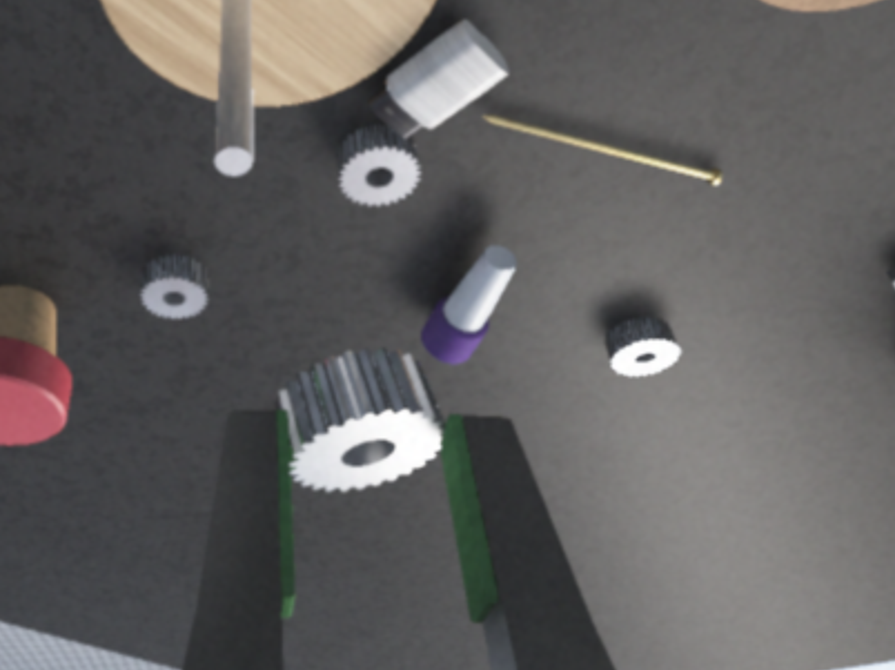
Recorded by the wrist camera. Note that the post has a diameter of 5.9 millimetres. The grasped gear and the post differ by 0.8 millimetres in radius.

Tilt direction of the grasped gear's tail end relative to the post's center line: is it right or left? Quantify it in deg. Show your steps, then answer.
Leading end at (349, 392)
10 mm back along its center line: (370, 458)
If it were straight, that would be at (355, 459)
The difference has a component of 15.3 px right
At about 7.87 px/mm, that's 15.3 / 7.87 = 1.9 mm
Its tail end leans asin(1.9 / 10) = 11° that way, so its leading end points left
Answer: right, 11 deg

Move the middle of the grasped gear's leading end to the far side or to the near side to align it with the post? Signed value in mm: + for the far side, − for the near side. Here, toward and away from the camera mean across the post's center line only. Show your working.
Leading end at (349, 392), post at (233, 161)
Gap along the axis ≈ 38.4 mm
Pushed straight on, it lands at (331, 192)
Its miss has a component of 35.5 px to the far side
Scale that way ≈ 4.47 px/mm
Offset = 35.5 / 4.47 = 7.9 mm
Answer: -7.9
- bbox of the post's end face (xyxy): [215, 147, 252, 175]
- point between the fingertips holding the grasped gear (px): (364, 424)
